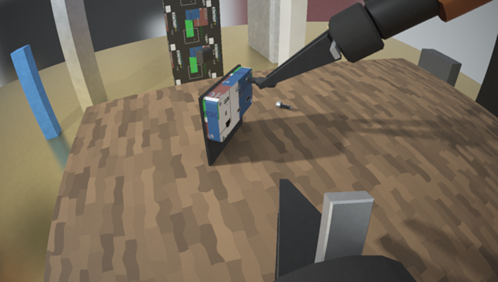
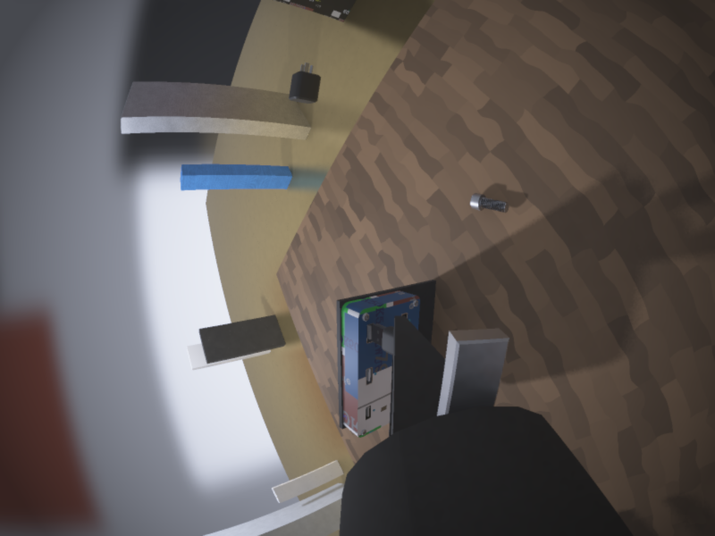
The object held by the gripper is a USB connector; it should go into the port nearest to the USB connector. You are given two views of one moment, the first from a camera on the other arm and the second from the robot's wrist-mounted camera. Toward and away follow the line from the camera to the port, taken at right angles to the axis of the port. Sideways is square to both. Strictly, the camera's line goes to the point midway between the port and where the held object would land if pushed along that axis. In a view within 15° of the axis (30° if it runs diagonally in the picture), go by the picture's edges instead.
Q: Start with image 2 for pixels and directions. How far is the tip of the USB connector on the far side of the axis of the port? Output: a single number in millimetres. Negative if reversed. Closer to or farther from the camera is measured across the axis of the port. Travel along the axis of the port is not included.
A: +1.3

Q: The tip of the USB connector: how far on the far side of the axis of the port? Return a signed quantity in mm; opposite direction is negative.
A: +1.3

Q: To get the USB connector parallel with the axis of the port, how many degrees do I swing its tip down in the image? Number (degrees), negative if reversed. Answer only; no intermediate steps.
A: 0.0

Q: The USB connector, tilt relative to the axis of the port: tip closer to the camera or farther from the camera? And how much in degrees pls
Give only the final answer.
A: 0.0 deg
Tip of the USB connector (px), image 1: x=249, y=79
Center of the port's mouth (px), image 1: x=247, y=78
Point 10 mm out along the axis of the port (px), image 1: x=254, y=79
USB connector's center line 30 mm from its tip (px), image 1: x=270, y=82
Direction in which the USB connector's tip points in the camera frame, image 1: [-0.93, -0.22, 0.30]
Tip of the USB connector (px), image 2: x=374, y=332
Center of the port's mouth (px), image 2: x=370, y=333
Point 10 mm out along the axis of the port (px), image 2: x=380, y=338
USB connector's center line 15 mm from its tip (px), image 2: x=390, y=339
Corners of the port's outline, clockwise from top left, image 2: x=367, y=325, x=373, y=323, x=373, y=341, x=367, y=343
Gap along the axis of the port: 2.1 mm
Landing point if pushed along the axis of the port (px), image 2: x=372, y=331
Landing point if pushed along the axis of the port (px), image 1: x=247, y=79

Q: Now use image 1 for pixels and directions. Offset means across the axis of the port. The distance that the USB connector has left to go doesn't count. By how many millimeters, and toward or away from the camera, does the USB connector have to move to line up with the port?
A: 1.6 mm toward the camera.

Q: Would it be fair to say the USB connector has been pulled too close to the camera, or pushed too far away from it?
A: pushed

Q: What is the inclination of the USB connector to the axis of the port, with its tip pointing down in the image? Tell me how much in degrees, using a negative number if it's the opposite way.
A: 0.0
